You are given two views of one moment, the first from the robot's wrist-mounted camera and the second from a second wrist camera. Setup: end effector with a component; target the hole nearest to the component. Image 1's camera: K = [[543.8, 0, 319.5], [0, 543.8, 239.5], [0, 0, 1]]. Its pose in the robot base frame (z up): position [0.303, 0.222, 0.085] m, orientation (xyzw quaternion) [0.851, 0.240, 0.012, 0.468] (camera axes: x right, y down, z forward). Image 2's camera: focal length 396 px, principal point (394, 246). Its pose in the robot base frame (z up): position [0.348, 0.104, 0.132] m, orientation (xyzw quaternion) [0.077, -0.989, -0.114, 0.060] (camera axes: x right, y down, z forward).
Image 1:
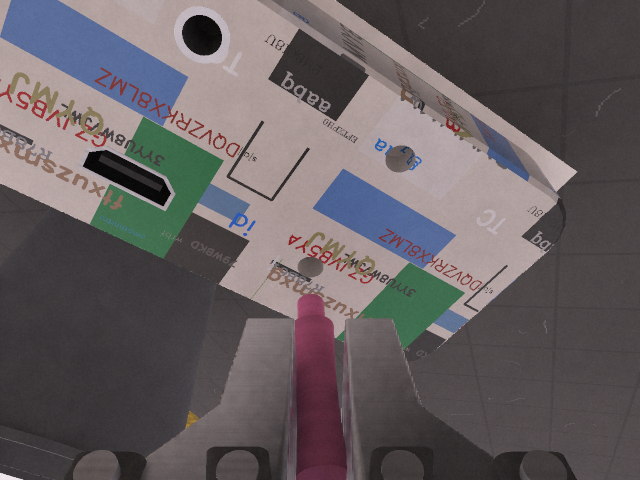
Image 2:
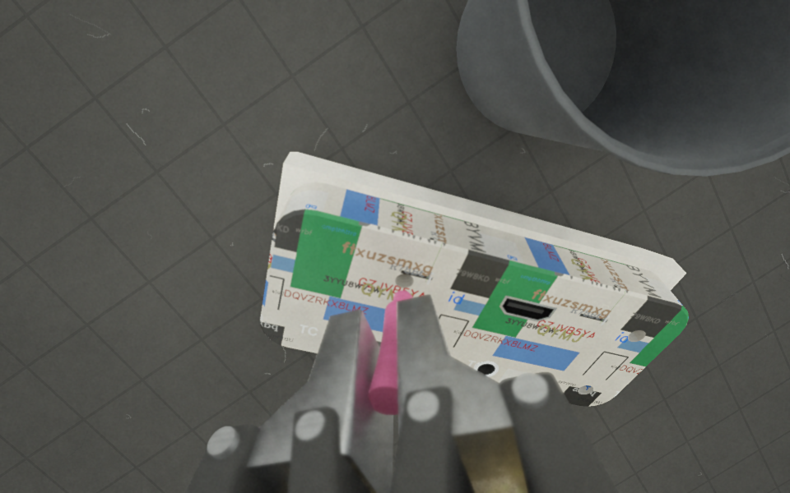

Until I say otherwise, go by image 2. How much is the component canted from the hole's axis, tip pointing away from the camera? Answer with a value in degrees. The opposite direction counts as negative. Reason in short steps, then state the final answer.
If it were straight, the component would be seen about 42° from end-on
It's seen about 37° from end-on
Its tail end leans 42 - 37 = 5° closer to the camera, so its tip points farther from the camera
=> 5

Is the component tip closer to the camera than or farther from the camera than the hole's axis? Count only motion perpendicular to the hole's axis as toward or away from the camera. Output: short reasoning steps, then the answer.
Image 2: tip at (403, 297), hole at (404, 280)
Image 1: tip at (310, 302), hole at (310, 267)
Let g be the gap along the axis, d the offset away from image 2's camera, and s the offset to the right in image 2
s ≈ -0.4 mm
In image 2 it looks 4.3 mm out along the axis: 0.64 g + 0.77 d = 4.3
In image 1 it looks 6.4 mm out along the axis: 0.63 g - 0.75 d - 0.19 s = 6.4
Solving: g = 8.4 mm, d = -1.4 mm
=> Closer

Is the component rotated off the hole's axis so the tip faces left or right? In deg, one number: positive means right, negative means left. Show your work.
Tip at (403, 297)
30 mm back along its center line: (389, 392)
If it were straight, that would be at (404, 403)
The difference has a component of 15.0 px left
At about 5.25 px/mm, that's 15.0 / 5.25 = 2.9 mm
Its tail end leans asin(2.9 / 30) = 6° that way, so its tip points right
=> 6
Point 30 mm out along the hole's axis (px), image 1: (308, 393)
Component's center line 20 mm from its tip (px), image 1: (317, 400)
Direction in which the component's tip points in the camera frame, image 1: [-0.07, -0.69, 0.72]
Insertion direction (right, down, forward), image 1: [-0.01, -0.59, 0.81]
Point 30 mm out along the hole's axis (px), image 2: (405, 372)
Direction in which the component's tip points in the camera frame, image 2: [0.11, -0.48, 0.87]
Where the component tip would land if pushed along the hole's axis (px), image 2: (402, 276)
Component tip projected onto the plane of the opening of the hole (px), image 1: (310, 273)
